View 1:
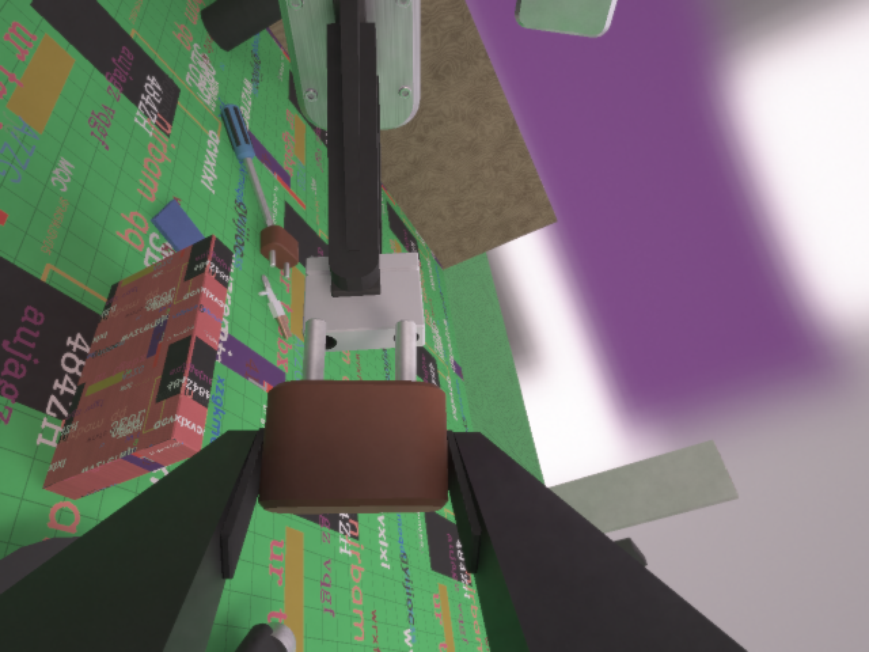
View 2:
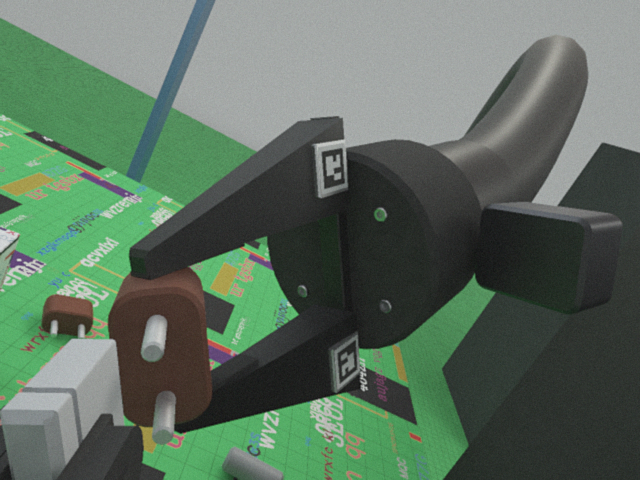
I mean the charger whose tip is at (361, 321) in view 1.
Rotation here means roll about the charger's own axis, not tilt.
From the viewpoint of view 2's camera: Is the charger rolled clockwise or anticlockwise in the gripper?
Clockwise
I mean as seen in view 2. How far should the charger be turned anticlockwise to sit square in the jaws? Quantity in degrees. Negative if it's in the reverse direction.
3
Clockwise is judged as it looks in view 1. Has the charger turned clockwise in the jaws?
No
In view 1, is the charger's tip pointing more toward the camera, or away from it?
Away
